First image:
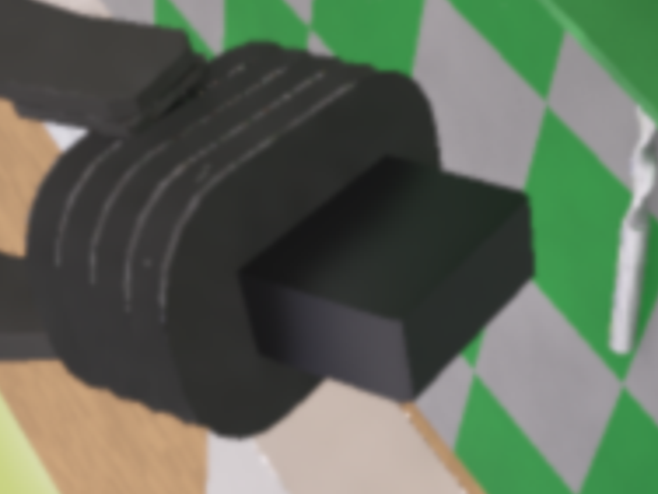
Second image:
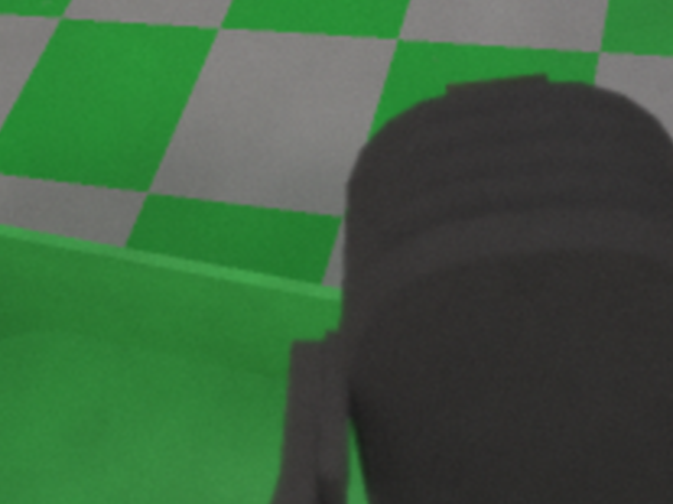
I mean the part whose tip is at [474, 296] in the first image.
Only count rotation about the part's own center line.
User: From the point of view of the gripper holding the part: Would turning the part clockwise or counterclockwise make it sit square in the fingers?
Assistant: clockwise
